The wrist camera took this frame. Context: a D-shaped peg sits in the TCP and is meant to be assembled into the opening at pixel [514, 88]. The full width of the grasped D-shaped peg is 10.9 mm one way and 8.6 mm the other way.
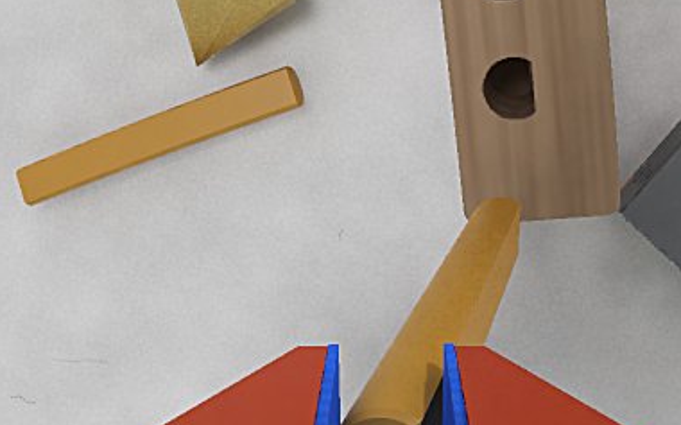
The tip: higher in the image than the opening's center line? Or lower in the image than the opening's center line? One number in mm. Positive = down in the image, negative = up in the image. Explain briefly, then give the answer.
Tip at (501, 227), opening at (514, 88)
Gap along the axis ≈ 11.5 mm
Pushed straight in, it lands at (502, 211)
Its miss has a component of 123.0 px down in the image
Scale that way ≈ 5.44 px/mm
Offset = 123.0 / 5.44 = 22.6 mm
Answer: 22.6
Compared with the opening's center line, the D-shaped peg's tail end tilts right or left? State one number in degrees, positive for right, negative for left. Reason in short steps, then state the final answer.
Tip at (501, 227)
50 mm back along its center line: (449, 336)
If it were straight, that would be at (499, 334)
The difference has a component of 50.3 px left
At about 8.26 px/mm, that's 50.3 / 8.26 = 6.1 mm
Its tail end leans asin(6.1 / 50) = 7° that way, so its tip points right
Answer: -7
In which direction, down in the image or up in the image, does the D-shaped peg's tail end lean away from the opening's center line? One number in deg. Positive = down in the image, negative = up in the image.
1
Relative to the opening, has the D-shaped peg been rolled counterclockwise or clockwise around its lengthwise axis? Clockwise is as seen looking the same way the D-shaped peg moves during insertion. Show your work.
Across its tip, its midline runs from (481, 225) to (522, 228)
Matched to the opening, that would run from (481, 228) to (522, 226)
So it's rolled about 7° clockwise
Answer: Clockwise
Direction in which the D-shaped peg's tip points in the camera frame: [0.23, -0.35, 0.91]
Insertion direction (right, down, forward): [0.11, -0.35, 0.93]
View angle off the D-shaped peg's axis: 17°
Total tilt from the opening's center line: 7°
